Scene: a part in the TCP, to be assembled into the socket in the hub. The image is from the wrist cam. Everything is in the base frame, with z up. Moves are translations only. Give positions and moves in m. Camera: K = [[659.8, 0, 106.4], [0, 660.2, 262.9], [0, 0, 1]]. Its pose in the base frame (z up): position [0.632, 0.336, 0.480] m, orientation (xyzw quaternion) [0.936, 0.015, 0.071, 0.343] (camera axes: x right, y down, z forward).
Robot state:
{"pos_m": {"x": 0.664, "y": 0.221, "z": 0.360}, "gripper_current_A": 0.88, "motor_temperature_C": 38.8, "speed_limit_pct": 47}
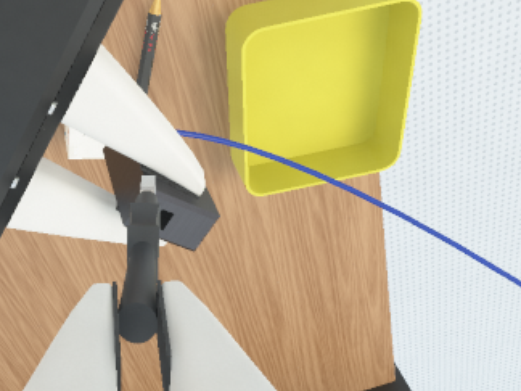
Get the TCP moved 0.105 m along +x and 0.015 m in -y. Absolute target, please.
{"x": 0.769, "y": 0.206, "z": 0.360}
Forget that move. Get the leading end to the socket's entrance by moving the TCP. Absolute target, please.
{"x": 0.674, "y": 0.199, "z": 0.350}
